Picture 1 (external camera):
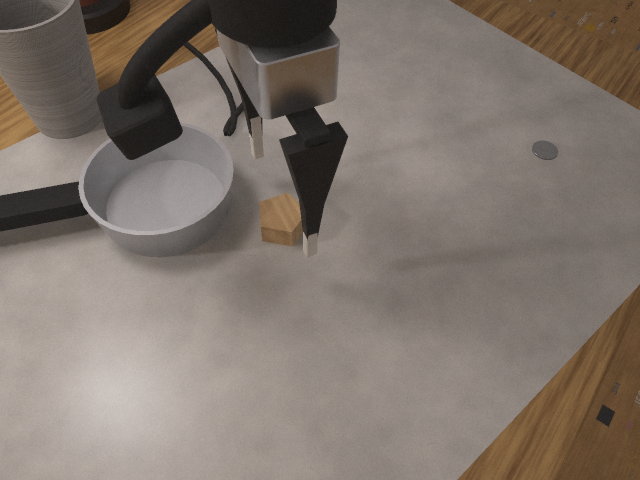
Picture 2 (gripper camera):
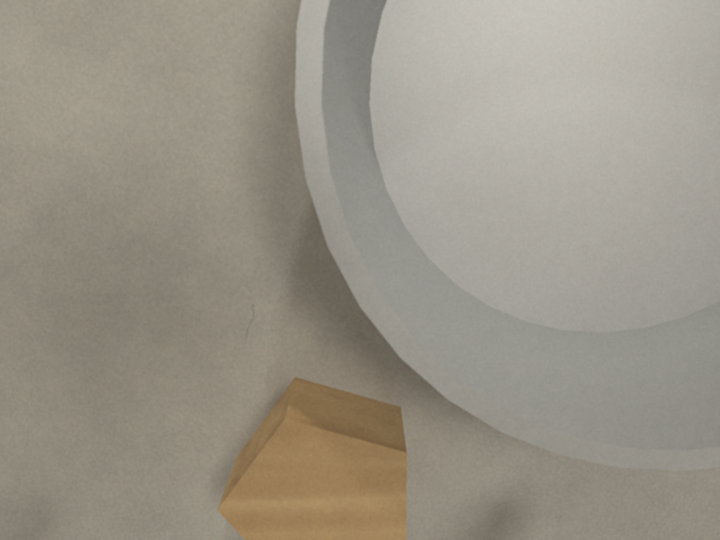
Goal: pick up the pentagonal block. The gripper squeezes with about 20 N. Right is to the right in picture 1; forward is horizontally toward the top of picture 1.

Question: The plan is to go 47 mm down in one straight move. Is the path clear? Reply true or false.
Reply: false
